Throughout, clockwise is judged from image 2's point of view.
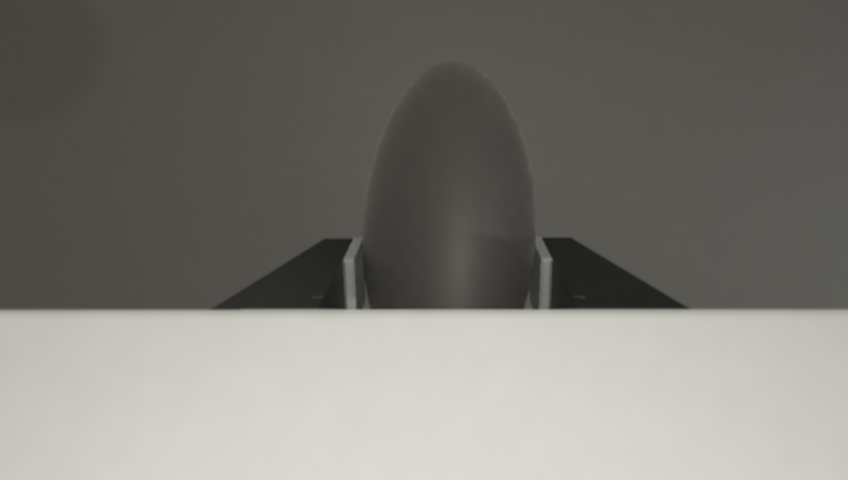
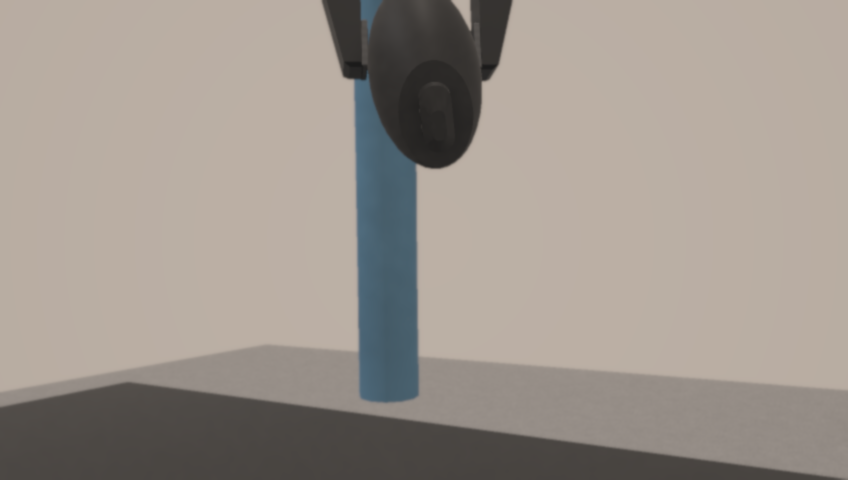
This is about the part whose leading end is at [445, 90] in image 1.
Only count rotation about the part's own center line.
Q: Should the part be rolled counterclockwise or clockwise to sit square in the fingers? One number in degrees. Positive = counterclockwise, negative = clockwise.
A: -10
